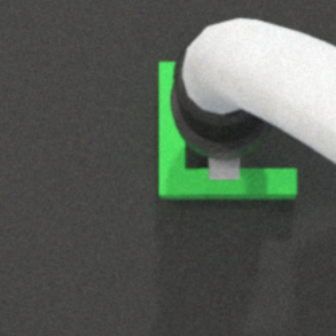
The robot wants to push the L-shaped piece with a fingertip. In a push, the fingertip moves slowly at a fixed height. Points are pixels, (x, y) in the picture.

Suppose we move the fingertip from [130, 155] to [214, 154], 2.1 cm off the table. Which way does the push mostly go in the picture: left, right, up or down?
right

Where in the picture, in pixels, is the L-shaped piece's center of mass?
[203, 155]

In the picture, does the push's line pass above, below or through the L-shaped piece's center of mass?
Through it

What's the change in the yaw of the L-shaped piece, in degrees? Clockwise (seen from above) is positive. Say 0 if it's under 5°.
0
